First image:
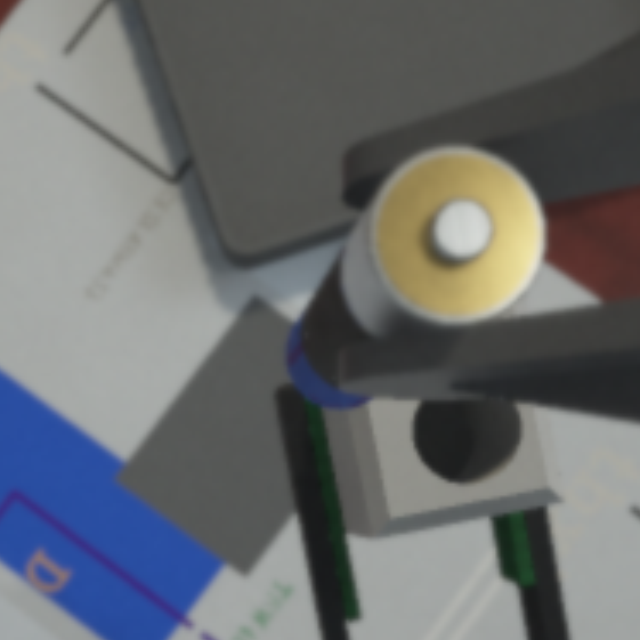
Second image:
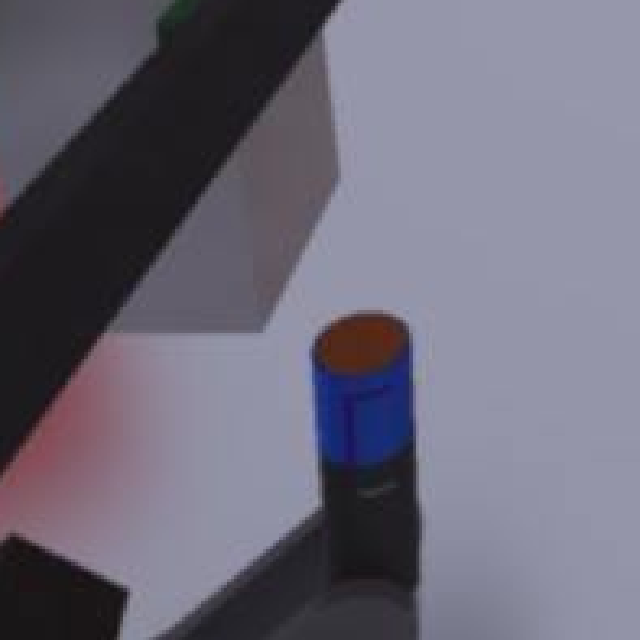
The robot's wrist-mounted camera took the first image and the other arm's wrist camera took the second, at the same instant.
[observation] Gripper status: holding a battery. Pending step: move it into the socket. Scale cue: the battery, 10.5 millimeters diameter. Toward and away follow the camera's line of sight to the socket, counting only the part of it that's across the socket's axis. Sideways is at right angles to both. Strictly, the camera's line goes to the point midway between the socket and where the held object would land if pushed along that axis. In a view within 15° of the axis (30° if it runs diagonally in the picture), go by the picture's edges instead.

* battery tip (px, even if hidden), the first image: (339, 355)
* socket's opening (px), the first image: (466, 429)
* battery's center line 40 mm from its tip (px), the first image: (441, 251)
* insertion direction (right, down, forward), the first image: [0.04, -0.03, 1.00]
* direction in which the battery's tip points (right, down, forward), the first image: [-0.02, 0.00, 1.00]
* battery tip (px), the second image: (361, 342)
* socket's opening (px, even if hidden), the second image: (179, 279)
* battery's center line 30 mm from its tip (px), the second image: (373, 549)
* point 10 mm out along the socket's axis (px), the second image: (193, 361)
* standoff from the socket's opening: 16 mm
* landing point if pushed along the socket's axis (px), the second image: (347, 222)
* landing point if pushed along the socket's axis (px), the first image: (324, 373)
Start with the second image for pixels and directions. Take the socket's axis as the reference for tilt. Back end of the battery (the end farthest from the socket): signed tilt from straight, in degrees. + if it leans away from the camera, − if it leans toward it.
2.5°
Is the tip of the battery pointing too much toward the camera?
Yes
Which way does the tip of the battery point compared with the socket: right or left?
Right
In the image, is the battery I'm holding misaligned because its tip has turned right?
Yes
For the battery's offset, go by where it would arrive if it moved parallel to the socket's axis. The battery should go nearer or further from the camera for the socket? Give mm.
Nearer, 3 mm.
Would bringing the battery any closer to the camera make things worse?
No
